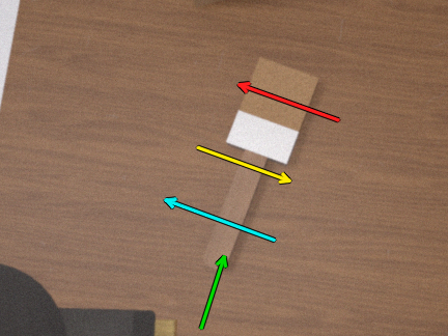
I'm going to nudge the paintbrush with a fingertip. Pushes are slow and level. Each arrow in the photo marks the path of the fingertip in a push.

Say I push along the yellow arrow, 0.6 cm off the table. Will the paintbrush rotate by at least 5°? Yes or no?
Yes
